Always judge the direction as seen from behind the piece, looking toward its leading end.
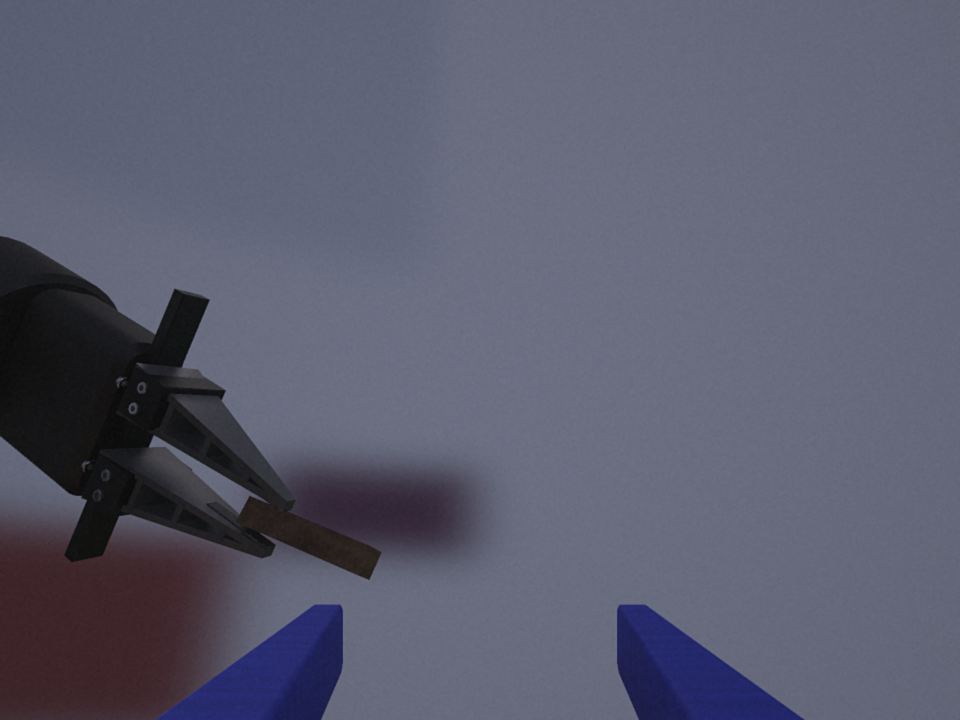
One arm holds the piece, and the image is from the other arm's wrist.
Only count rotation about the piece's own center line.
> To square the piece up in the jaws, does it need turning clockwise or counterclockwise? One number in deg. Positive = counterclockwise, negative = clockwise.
-23
